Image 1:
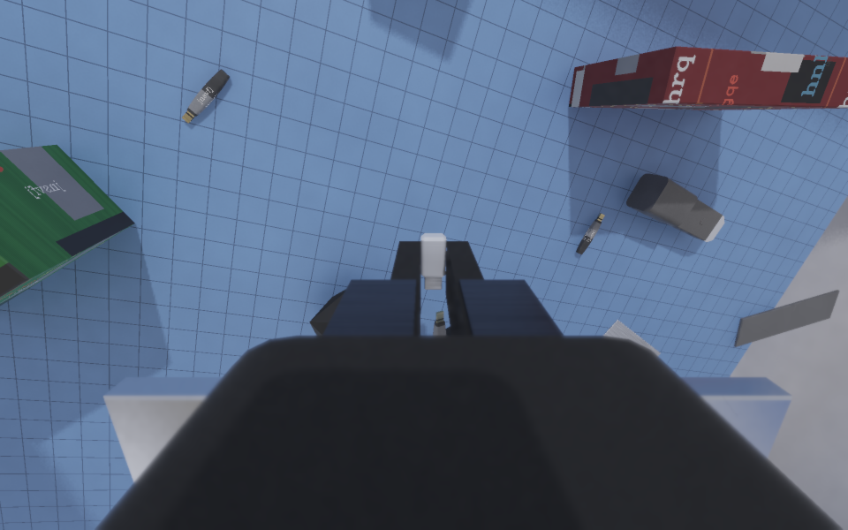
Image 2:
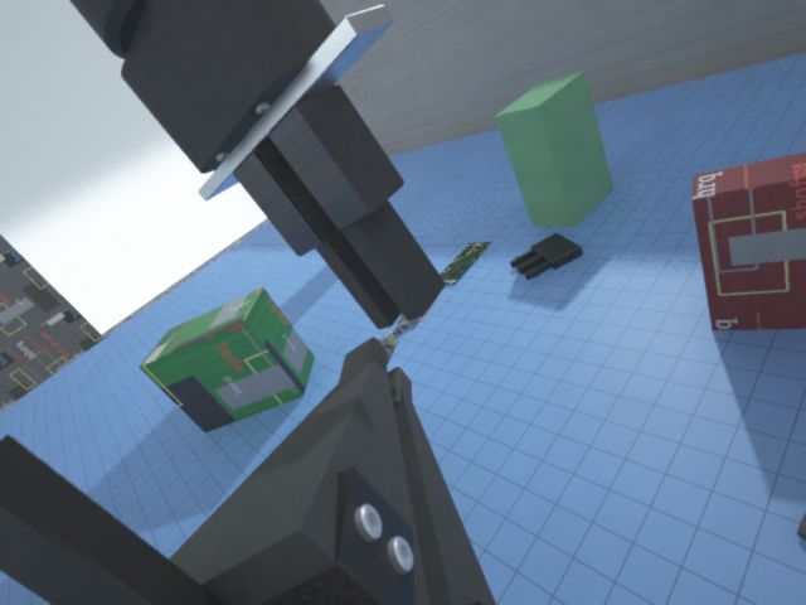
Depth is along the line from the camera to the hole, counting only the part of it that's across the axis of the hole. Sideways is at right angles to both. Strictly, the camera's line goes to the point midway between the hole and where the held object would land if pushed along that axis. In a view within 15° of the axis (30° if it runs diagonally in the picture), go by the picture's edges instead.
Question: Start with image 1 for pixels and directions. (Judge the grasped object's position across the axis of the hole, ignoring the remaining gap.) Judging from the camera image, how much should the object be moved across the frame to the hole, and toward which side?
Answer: 3.2 mm toward the left
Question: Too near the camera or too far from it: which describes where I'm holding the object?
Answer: Too near the camera.
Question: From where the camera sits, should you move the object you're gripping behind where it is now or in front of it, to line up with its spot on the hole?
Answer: Behind
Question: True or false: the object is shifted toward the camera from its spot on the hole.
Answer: True
